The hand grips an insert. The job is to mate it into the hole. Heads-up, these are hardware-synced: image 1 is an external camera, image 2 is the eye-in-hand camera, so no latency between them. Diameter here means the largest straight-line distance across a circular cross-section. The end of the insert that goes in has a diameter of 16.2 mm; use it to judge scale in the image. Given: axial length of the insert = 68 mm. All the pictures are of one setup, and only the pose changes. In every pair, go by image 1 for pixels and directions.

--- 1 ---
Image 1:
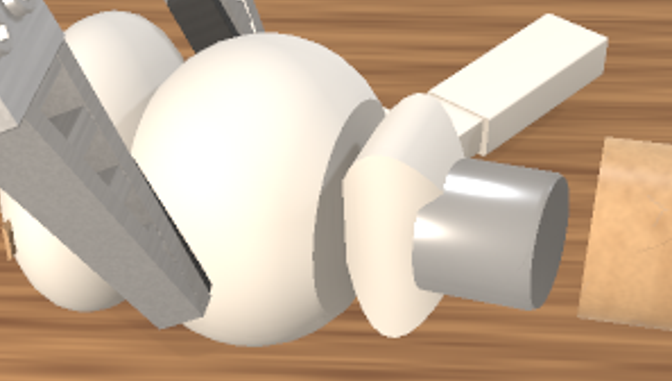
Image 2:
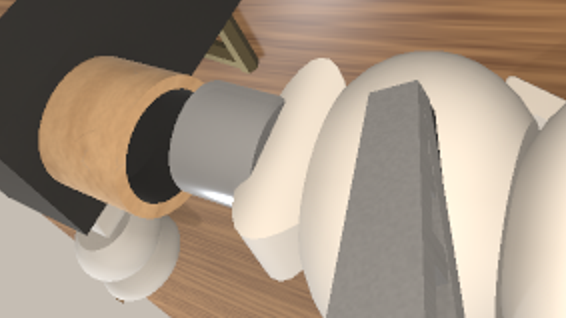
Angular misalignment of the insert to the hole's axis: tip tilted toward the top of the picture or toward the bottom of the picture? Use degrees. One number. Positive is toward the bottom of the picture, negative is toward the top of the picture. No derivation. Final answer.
3

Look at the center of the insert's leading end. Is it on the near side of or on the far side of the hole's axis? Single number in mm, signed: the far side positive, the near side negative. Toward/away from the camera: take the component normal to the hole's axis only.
2
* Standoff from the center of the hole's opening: 4 mm

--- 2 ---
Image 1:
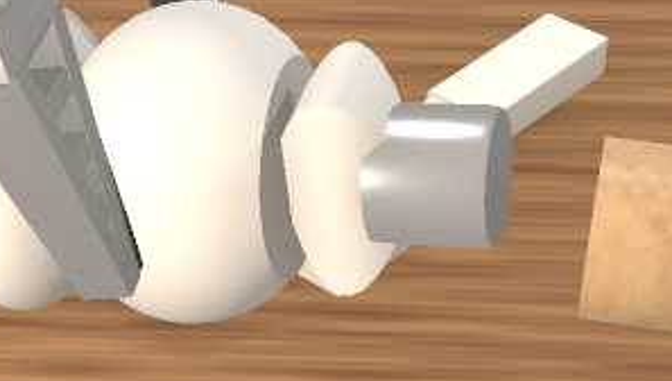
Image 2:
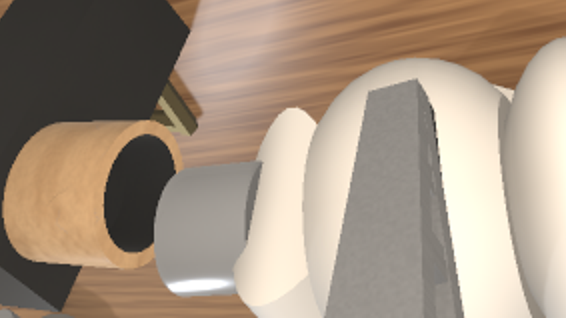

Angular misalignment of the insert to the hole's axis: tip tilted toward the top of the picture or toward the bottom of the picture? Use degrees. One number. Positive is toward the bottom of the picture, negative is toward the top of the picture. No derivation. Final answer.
-4

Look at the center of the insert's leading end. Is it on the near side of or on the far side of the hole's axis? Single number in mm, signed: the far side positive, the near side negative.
-4
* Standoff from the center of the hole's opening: 11 mm

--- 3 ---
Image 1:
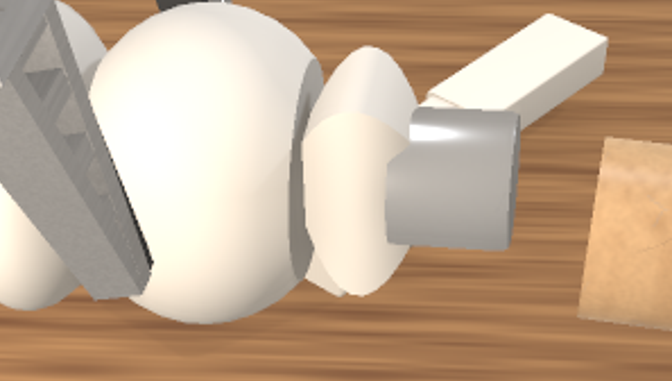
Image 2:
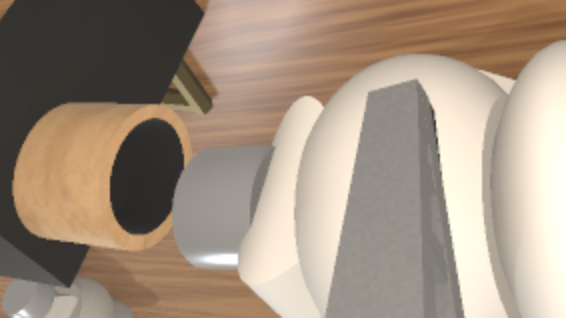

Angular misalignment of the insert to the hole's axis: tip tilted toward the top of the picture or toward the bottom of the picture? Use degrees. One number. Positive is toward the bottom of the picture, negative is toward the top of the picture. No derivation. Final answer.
-4

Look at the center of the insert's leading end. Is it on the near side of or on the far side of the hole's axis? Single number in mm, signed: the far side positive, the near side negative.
2
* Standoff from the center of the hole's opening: 9 mm

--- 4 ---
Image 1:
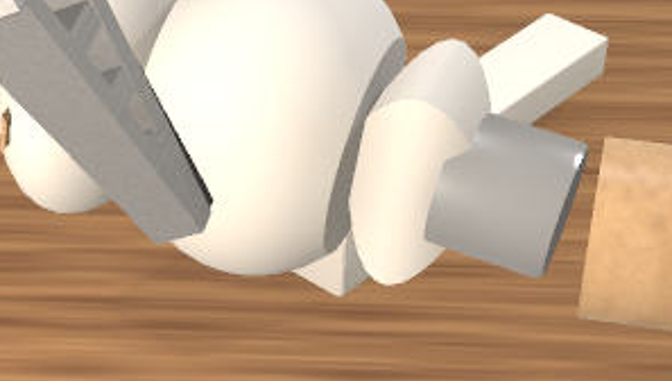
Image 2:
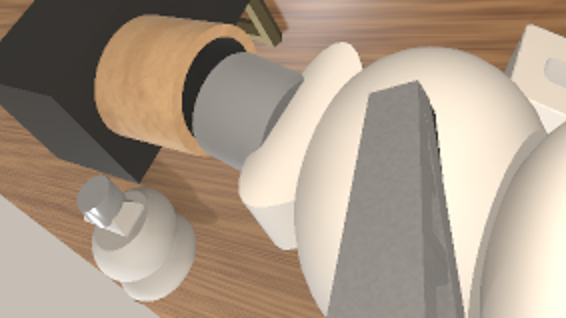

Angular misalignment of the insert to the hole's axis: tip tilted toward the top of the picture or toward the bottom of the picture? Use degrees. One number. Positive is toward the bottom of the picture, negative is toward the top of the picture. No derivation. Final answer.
11

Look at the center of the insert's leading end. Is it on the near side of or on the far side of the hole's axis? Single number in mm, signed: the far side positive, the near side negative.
-1
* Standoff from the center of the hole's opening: 3 mm
